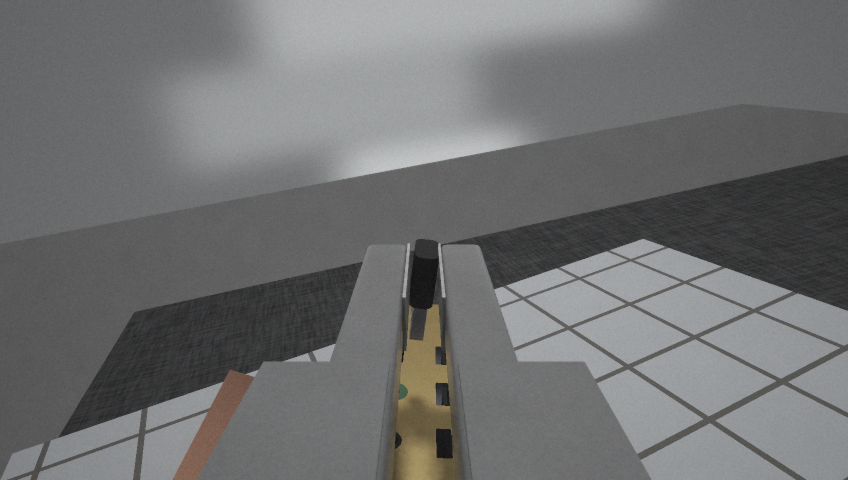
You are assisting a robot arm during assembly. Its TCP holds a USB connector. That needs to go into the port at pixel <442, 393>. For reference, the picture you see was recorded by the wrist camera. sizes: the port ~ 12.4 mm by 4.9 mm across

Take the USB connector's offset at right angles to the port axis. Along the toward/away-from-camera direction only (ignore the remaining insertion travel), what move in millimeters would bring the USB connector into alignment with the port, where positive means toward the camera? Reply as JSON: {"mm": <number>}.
{"mm": -2.6}
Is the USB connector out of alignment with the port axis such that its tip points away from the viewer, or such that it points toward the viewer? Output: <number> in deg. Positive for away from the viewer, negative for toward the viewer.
1
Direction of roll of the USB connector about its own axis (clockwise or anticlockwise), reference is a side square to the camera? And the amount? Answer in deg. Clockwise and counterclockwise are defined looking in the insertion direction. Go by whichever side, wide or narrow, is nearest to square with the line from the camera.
3 degrees anticlockwise
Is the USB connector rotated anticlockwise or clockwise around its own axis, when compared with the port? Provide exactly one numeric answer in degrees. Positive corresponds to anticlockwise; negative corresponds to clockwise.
1
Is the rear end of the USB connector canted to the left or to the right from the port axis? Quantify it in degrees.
4 degrees right
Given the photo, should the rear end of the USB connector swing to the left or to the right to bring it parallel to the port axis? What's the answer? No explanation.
Left
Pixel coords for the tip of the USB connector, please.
(416, 330)
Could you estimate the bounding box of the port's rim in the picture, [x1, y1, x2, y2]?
[435, 382, 450, 406]
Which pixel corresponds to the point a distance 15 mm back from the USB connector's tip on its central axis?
(421, 289)
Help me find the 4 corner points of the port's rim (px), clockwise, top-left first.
(435, 382), (449, 383), (450, 406), (435, 405)
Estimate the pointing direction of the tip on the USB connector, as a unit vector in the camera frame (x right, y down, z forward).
[-0.12, 0.92, 0.38]
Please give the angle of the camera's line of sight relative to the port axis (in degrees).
53
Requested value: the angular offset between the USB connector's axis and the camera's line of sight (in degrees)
58
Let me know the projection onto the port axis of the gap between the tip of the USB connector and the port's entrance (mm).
26.2
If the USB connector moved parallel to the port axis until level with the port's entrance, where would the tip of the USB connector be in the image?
(412, 396)
